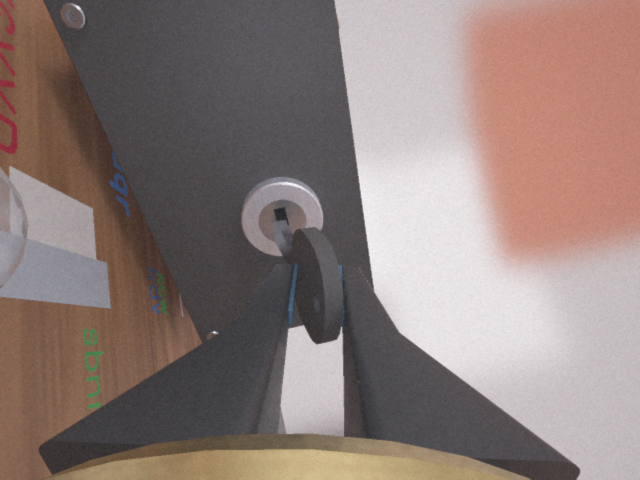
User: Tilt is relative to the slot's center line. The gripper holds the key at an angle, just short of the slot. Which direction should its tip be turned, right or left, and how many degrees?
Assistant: Right, 12 degrees
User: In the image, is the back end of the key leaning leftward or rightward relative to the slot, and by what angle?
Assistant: Rightward, 12°
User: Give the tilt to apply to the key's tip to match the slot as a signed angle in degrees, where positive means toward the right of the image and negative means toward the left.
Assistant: +12°
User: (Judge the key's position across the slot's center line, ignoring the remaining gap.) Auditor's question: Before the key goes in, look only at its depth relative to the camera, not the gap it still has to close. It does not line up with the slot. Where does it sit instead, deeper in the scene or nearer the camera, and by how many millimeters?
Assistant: Deeper in the scene, 0.6 mm
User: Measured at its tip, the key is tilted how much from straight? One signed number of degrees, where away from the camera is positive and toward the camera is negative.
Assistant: +2°
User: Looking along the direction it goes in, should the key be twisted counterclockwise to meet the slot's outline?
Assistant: Yes.
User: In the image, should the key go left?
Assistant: No
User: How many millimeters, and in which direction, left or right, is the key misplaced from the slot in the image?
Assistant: 1.7 mm, left
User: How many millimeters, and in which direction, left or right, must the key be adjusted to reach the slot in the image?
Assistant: 1.7 mm, right
